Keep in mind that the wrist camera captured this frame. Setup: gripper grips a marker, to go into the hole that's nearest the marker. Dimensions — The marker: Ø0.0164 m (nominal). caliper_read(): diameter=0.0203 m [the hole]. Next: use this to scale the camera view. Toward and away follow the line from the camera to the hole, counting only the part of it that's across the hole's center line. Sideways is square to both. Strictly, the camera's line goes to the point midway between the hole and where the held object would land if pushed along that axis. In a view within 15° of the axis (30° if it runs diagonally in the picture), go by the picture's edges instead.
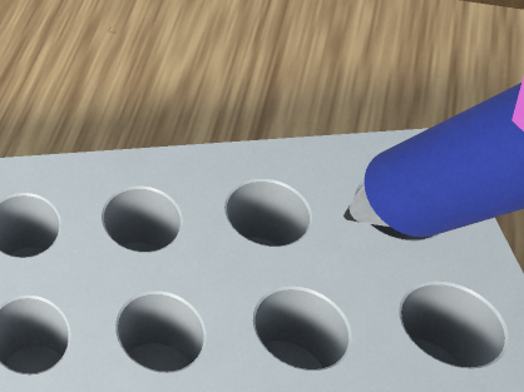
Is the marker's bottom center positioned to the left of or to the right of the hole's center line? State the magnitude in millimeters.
1.8 mm right
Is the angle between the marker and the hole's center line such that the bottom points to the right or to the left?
left
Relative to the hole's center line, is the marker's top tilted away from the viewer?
no
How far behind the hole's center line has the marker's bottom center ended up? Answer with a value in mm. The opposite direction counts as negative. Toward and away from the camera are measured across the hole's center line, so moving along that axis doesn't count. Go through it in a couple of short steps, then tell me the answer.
Bottom at (347, 216), hole at (301, 327)
Gap along the axis ≈ 42.0 mm
Pushed straight in, it lands at (315, 311)
Its miss has a component of 20.0 px away from the viewer
Scale that way ≈ 3.66 px/mm
Offset = 20.0 / 3.66 = 5.5 mm
Answer: 5.5
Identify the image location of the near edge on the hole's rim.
(289, 363)
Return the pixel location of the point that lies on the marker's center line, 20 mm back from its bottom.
(403, 194)
